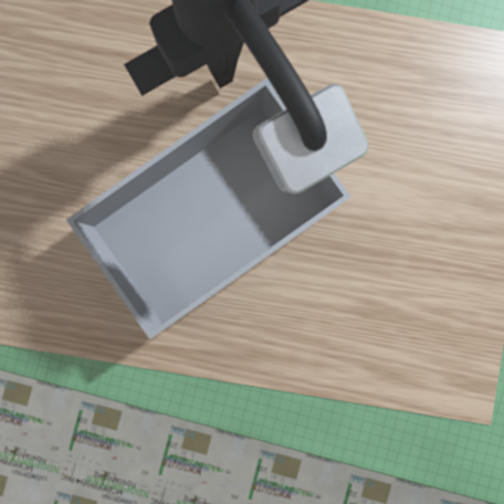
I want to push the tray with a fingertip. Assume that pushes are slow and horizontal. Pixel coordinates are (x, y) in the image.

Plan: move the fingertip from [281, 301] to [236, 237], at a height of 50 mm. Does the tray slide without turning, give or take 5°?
Yes
